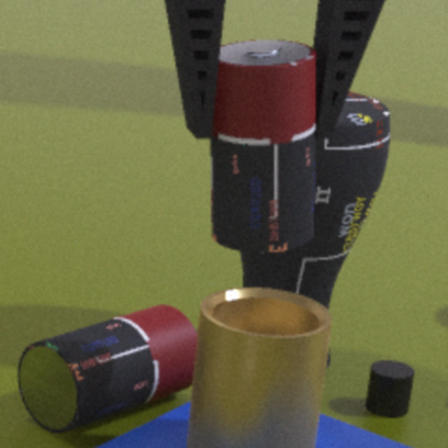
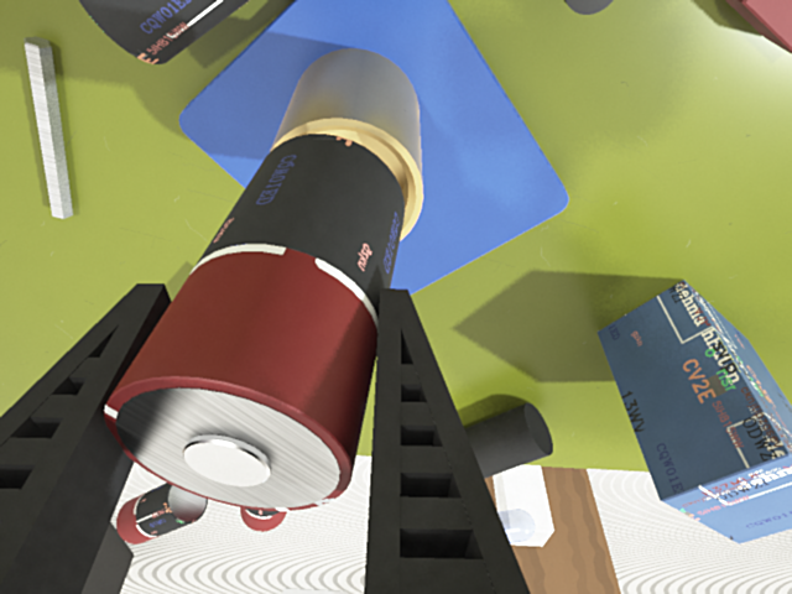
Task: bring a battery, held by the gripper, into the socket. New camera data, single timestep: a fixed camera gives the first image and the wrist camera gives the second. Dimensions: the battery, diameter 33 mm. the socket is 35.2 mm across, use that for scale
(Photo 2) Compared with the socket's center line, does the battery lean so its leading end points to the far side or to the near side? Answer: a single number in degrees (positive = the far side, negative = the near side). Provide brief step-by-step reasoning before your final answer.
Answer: If it were straight, the battery would be seen about 34° from end-on
It's seen about 36° from end-on
Its tail end leans 36 - 34 = 2° to the far side, so its leading end points to the near side
=> -2

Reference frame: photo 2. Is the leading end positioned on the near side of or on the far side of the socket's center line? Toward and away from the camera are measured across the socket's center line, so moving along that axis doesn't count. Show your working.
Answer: Photo 2: leading end at (330, 204), socket at (343, 195)
Photo 1: leading end at (262, 234), socket at (266, 311)
Let g be the gap along the axis, d the offset away from photo 2's camera, and s the offset to the right in photo 2
s ≈ -2.6 mm
In photo 2 it looks 2.3 mm out along the axis: 0.54 g + 0.84 d + 0.01 s = 2.3
In photo 1 it looks 24.8 mm out along the axis: 0.93 g - 0.37 d + 0.05 s = 24.8
Solving: g = 22.2 mm, d = -11.5 mm
=> near side

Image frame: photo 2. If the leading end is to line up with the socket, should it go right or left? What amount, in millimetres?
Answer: right, 2.6 mm
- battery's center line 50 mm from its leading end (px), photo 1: (262, 86)
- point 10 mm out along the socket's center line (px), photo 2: (339, 217)
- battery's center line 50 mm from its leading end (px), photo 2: (256, 389)
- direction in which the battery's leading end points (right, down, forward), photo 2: [0.13, -0.68, 0.72]
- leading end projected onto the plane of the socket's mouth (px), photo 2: (340, 154)
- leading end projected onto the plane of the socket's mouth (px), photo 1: (255, 298)
